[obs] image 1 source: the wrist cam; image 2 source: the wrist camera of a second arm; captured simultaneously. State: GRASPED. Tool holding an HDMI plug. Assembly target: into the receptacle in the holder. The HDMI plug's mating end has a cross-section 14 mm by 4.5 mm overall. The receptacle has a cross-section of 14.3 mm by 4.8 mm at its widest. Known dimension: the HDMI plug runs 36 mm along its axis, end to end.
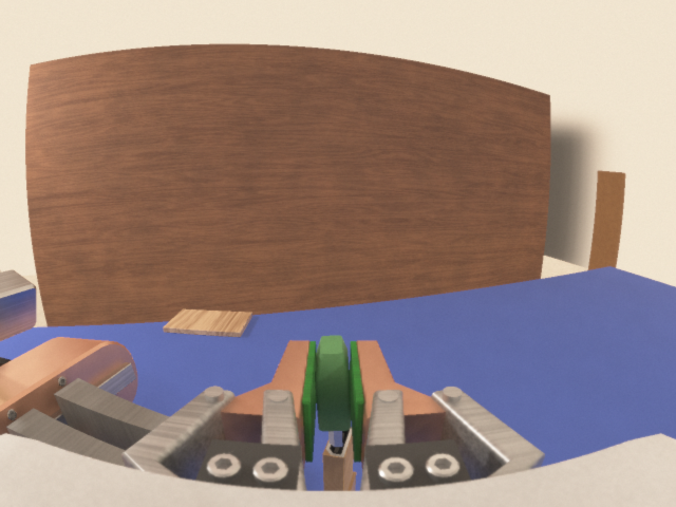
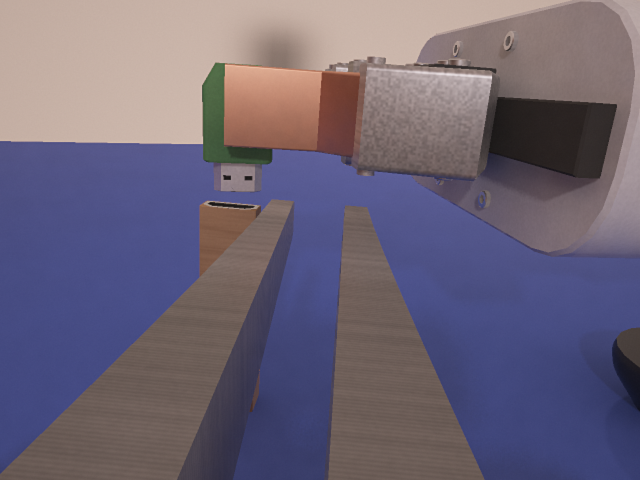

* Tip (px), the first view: (335, 434)
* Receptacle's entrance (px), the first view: (339, 440)
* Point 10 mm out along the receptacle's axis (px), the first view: (339, 419)
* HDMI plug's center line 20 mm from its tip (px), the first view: (333, 387)
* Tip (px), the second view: (237, 190)
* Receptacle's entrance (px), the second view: (230, 205)
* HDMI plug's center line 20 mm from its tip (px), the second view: (238, 122)
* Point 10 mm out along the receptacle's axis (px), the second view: (231, 173)
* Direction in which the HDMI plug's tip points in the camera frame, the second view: [-0.06, 0.94, 0.33]
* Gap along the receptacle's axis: 5 mm
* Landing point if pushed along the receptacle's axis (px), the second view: (237, 206)
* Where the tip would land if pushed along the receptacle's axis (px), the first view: (335, 444)

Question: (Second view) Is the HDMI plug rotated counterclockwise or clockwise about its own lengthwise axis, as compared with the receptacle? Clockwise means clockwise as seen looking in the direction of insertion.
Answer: Counterclockwise

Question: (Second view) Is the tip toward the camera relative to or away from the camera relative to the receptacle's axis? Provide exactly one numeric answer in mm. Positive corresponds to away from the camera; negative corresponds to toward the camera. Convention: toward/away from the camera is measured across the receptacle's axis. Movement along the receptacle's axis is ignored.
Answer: -1

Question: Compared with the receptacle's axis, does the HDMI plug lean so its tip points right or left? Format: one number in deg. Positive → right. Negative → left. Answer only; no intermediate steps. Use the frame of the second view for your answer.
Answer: 1

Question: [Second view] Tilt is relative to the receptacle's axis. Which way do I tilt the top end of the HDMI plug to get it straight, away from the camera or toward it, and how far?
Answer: Away from the camera, 2 degrees

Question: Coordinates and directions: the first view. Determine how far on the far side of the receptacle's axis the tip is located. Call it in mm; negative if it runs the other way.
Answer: -2

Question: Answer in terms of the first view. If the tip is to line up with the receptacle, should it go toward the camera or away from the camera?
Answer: Away

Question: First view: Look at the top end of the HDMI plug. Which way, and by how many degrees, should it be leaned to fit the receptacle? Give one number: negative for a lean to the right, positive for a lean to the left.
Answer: -2°

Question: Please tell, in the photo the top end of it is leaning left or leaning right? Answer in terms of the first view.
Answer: left
